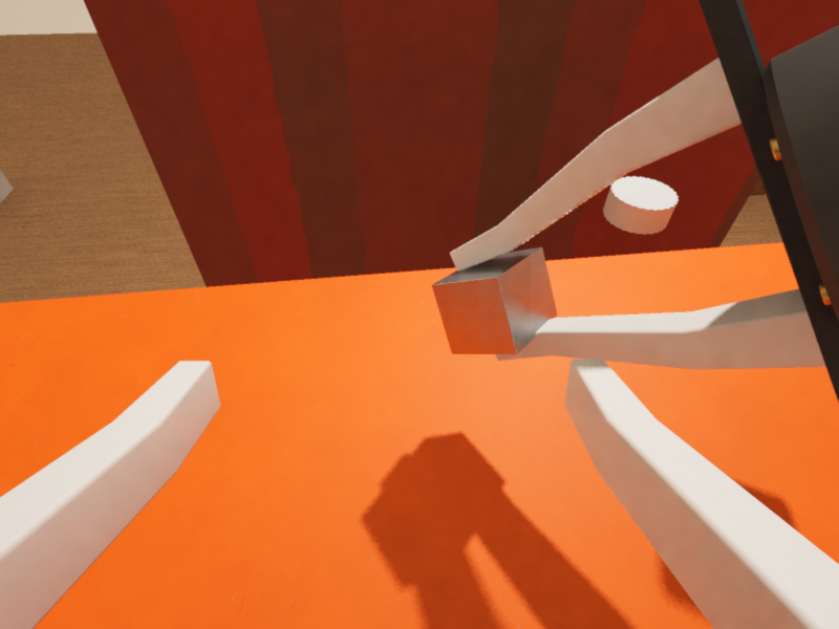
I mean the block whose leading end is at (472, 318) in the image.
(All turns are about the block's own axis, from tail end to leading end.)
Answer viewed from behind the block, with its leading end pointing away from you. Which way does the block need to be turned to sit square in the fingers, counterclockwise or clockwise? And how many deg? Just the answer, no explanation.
clockwise, 11°
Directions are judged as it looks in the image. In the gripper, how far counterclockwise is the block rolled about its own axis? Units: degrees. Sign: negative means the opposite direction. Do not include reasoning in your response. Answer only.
-11
